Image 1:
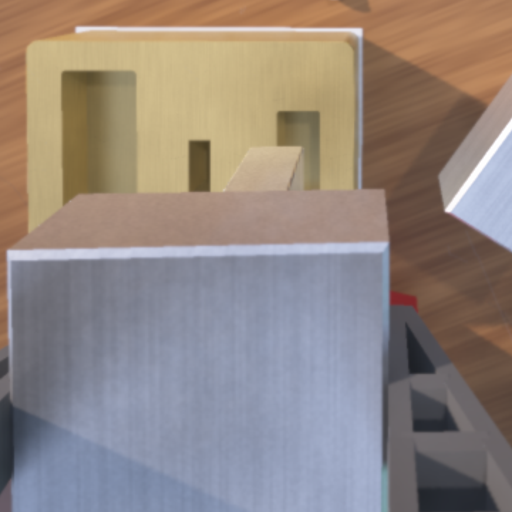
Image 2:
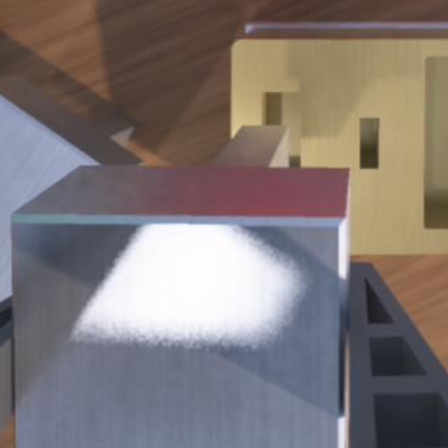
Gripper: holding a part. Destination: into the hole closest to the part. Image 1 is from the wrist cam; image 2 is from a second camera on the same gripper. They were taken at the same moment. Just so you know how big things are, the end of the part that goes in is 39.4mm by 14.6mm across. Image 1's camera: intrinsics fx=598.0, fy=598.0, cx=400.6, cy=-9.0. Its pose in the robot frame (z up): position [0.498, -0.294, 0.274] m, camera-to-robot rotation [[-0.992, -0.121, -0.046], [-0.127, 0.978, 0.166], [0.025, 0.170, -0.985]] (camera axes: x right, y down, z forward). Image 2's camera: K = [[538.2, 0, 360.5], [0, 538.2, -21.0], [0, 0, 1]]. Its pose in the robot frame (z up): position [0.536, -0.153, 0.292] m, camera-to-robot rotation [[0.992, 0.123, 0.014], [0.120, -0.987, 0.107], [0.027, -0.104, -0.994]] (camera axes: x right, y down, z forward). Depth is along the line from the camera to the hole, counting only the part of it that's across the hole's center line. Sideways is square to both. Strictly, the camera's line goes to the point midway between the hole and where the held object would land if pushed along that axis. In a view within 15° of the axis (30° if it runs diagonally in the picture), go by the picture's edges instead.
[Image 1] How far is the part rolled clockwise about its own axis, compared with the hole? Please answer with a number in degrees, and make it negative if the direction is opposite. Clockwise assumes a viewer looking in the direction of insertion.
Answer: 0
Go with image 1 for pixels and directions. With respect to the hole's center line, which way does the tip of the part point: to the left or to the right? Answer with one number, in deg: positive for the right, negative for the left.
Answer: -2
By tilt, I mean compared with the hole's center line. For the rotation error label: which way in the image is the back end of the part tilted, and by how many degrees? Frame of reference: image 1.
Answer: Right, 2°
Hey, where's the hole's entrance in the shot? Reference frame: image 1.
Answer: [298, 168]
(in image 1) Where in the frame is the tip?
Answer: [276, 217]
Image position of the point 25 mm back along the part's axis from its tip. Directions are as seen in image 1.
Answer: [261, 261]
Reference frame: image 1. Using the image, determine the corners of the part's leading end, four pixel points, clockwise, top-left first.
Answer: [249, 146], [303, 146], [303, 287], [249, 288]
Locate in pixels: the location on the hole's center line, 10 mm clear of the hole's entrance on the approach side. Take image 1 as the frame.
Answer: [294, 178]
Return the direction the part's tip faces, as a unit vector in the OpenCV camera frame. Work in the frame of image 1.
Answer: [-0.06, -0.04, 1.00]
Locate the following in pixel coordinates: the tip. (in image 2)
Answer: [264, 189]
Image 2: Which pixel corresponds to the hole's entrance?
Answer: [281, 143]
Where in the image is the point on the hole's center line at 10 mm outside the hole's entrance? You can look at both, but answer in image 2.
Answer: [277, 152]
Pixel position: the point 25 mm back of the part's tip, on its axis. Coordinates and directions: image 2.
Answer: [246, 229]
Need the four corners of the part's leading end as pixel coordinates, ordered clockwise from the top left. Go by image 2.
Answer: [240, 125], [288, 125], [288, 252], [240, 252]
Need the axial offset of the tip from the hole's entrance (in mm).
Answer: 41.3
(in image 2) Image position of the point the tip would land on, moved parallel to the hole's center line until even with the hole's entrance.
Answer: [281, 143]
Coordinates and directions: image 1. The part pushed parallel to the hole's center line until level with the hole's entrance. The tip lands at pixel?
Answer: [298, 168]
